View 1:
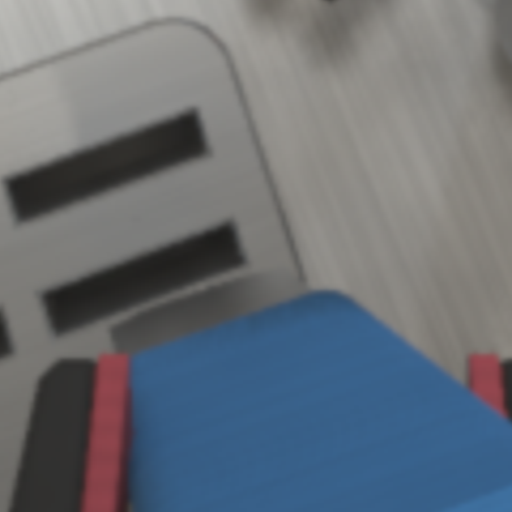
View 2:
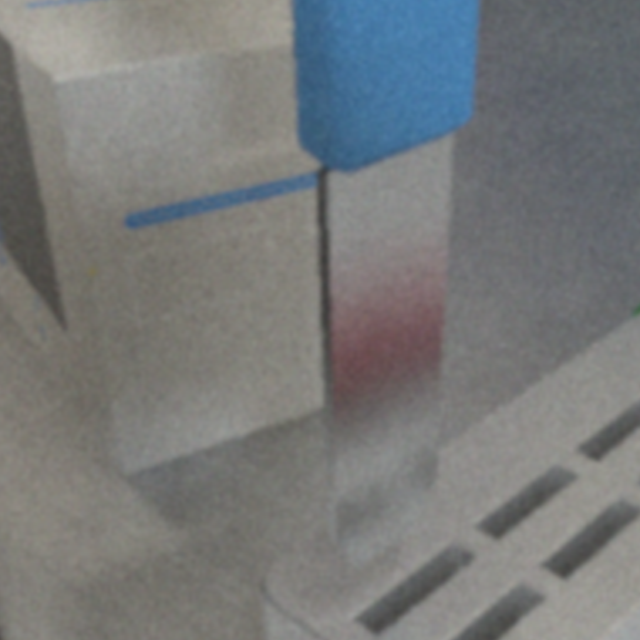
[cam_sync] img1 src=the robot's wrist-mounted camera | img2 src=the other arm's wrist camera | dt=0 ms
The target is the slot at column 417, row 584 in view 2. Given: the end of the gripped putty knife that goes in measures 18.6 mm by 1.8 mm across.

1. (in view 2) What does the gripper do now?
Shift the gripped putty knife 4.8 mm right and 1.6 mm farther from the camera. Then guide it straight in.
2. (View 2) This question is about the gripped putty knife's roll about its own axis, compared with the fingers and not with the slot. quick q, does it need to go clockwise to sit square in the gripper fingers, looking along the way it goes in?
yes
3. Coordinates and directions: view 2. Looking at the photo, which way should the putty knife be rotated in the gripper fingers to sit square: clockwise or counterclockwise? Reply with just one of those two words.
clockwise
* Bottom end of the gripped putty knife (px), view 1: (194, 296)
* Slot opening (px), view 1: (143, 279)
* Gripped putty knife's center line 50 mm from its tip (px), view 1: (235, 362)
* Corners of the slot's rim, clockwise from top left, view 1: (41, 294), (230, 222), (245, 265), (55, 338)
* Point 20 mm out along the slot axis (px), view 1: (151, 301)
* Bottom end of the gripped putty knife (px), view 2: (383, 547)
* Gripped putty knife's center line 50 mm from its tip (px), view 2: (386, 209)
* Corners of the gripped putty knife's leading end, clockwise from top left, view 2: (352, 565), (408, 527), (413, 530), (357, 568)
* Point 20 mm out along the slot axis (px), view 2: (421, 475)
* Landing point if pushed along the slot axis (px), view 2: (383, 591)
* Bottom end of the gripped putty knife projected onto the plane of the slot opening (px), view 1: (190, 288)
